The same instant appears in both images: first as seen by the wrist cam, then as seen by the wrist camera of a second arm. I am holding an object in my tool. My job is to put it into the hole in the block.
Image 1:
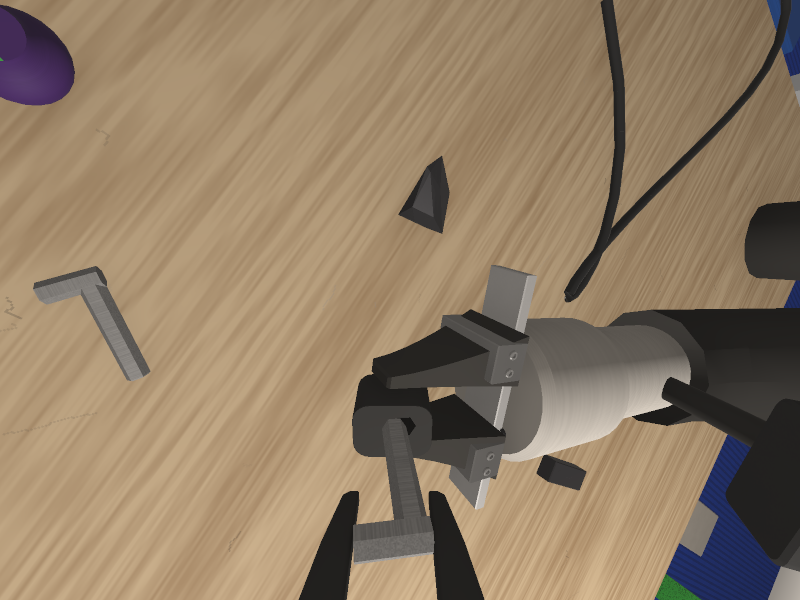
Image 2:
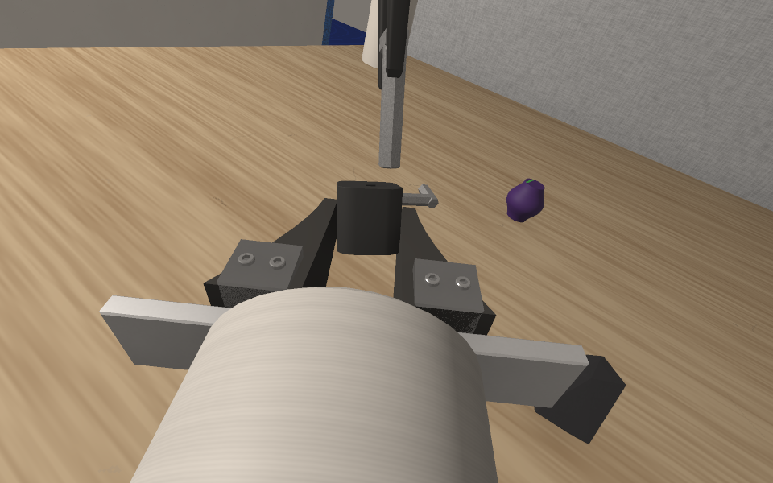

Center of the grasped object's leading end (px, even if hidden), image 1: [393, 426]
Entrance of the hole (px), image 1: [403, 425]
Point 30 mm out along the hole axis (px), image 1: [406, 491]
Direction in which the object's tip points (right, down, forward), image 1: [-0.13, -0.31, 0.94]
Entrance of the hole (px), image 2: [376, 185]
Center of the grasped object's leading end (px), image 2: [389, 167]
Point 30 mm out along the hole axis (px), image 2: [380, 97]
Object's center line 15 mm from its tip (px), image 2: [391, 124]
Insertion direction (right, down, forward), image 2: [-0.04, 0.97, 0.23]
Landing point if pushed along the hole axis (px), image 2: [388, 185]
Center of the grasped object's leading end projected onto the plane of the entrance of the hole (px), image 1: [393, 415]
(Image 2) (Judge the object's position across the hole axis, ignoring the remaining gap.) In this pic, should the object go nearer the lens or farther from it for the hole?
Nearer
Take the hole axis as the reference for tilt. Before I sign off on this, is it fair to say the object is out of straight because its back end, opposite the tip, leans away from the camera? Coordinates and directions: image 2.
No
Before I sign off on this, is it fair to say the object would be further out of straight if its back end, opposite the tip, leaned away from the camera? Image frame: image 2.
No
